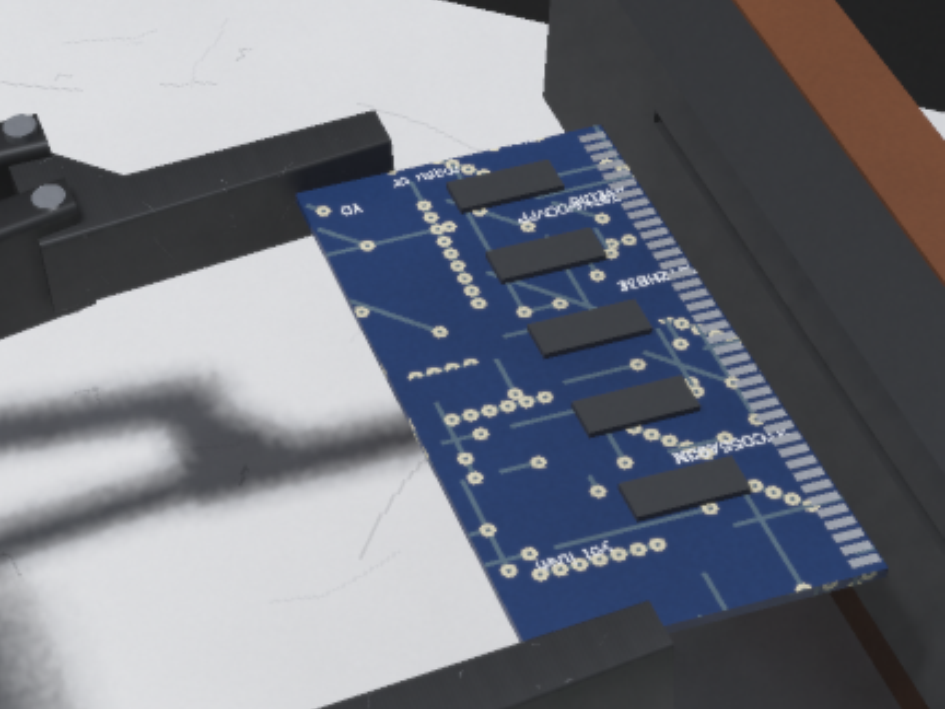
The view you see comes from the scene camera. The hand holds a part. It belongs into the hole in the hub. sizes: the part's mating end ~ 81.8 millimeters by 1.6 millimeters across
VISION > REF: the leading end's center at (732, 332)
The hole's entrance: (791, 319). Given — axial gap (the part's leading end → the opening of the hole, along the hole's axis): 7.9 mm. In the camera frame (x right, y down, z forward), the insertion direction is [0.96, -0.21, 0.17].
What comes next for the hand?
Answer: It's lined up and straight, so guide it straight in.
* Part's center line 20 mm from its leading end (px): (583, 367)
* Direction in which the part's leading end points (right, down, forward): [0.96, -0.21, 0.17]
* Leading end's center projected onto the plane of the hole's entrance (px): (790, 318)
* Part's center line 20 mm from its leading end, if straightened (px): (583, 367)
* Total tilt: 0°
